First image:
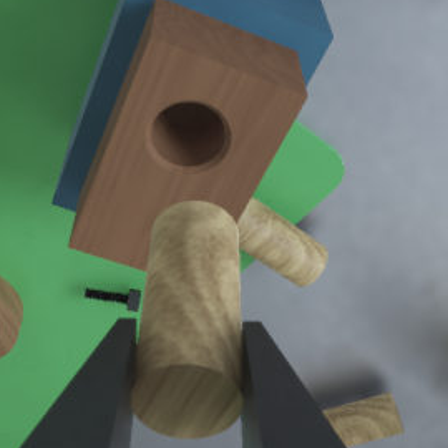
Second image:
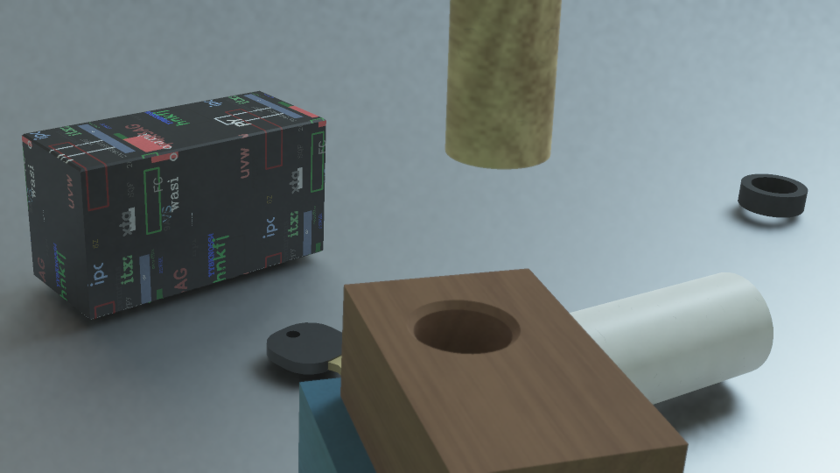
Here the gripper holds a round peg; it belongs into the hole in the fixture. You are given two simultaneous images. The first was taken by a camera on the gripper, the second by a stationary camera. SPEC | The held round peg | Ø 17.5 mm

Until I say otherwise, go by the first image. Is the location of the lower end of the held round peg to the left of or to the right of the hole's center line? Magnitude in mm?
2.0 mm right
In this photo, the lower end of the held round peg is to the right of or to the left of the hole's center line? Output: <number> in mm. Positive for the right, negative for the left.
+2.0
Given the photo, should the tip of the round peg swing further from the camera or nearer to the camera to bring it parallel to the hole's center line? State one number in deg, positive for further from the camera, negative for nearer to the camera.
-1
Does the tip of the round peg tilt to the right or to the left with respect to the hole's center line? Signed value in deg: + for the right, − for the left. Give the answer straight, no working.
+1
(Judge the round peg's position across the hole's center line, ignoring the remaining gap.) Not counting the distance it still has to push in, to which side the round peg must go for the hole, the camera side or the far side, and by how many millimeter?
To the camera side, 2.9 mm.
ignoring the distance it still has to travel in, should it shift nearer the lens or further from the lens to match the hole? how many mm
nearer the lens, 2.9 mm
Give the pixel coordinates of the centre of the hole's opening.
(188, 138)
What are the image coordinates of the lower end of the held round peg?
(195, 236)
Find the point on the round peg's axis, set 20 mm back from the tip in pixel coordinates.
(191, 304)
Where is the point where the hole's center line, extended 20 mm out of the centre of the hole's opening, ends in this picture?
(186, 186)
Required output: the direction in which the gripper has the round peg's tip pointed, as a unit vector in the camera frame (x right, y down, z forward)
[0.05, -0.58, 0.81]
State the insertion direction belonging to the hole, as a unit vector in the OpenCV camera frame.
[0.02, -0.60, 0.80]
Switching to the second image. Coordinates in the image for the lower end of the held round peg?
(497, 151)
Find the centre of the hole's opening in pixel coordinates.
(463, 325)
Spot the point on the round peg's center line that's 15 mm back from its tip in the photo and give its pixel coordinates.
(502, 62)
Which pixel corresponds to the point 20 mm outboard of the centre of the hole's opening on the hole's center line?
(471, 222)
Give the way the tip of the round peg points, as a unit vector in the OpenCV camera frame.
[-0.02, 0.92, 0.40]
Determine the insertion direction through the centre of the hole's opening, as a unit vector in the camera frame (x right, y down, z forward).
[-0.05, 0.92, 0.40]
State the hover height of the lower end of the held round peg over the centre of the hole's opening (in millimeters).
33.4
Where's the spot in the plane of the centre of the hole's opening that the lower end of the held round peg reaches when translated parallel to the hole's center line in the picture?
(482, 329)
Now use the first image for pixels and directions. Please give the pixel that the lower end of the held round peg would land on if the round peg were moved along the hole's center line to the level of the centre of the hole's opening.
(196, 148)
